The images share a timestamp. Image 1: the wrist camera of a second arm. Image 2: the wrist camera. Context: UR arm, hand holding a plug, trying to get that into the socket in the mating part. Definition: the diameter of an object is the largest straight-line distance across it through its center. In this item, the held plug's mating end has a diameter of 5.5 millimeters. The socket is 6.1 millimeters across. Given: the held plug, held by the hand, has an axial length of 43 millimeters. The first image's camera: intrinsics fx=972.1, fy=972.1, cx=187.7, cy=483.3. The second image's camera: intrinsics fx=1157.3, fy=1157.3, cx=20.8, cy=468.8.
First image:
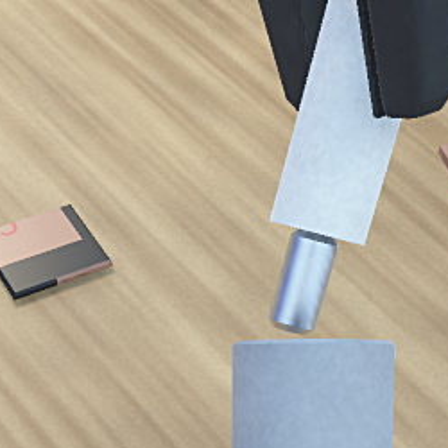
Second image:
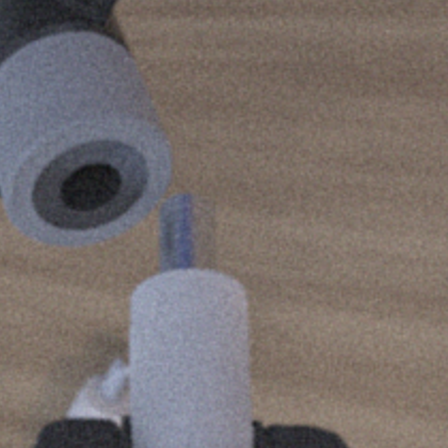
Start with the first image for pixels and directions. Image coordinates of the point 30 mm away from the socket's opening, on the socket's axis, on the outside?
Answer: (317, 38)

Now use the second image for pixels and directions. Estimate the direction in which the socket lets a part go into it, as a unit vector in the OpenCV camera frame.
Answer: [-0.22, -0.83, 0.52]

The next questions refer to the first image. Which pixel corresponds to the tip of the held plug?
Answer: (289, 330)

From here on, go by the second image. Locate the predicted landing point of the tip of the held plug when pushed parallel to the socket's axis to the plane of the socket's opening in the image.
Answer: (181, 192)

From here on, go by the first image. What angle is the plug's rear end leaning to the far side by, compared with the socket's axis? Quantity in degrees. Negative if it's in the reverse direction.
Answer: -8

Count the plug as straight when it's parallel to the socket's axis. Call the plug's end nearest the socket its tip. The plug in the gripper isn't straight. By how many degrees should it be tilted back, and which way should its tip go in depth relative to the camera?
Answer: 8°, tip toward the camera

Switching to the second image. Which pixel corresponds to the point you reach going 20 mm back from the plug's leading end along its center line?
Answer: (190, 386)

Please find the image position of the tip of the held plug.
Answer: (186, 203)

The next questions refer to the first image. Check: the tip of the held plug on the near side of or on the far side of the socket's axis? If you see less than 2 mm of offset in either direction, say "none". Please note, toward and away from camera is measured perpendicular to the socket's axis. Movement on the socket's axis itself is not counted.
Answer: far side

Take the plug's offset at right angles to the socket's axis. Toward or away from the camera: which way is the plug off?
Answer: Away from the camera

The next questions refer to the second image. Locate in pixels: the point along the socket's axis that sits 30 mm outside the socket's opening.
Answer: (181, 444)

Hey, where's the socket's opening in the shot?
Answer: (90, 186)

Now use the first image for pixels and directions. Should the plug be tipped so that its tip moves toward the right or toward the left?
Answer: Its tip should move toward the right.

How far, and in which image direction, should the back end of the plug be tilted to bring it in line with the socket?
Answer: 15° to the left

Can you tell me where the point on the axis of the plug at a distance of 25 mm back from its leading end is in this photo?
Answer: (353, 100)

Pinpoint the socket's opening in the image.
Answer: (312, 341)

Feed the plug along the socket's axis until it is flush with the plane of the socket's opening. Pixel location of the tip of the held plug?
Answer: (289, 344)
